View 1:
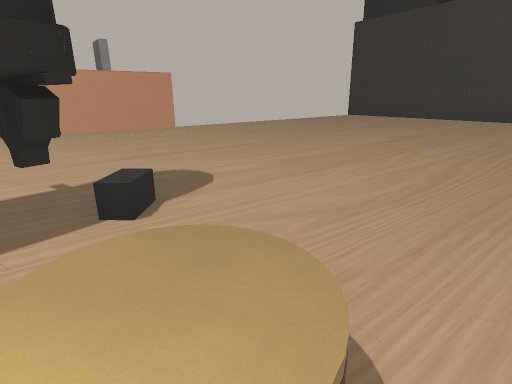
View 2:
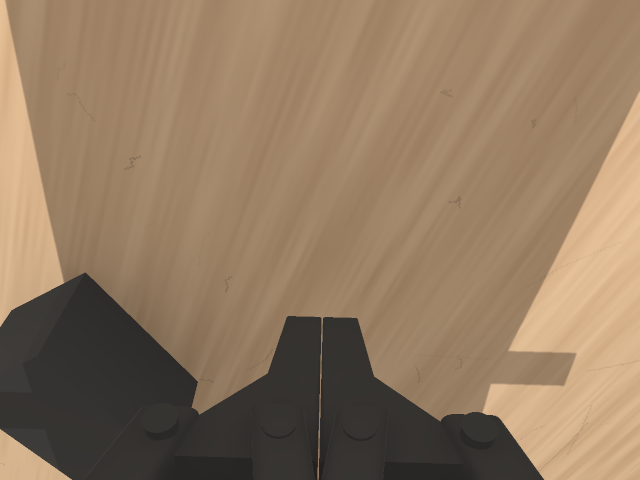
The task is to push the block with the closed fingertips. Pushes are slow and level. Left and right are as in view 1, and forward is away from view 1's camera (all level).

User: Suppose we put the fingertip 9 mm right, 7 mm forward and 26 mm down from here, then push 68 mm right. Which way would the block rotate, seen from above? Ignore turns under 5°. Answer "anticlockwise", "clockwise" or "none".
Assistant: clockwise
